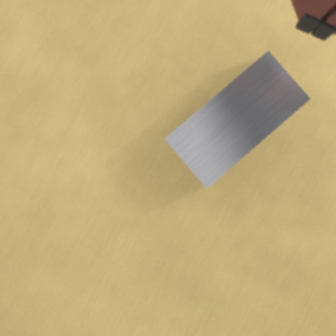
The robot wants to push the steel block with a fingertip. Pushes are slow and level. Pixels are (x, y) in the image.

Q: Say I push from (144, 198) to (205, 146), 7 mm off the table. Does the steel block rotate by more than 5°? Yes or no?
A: No
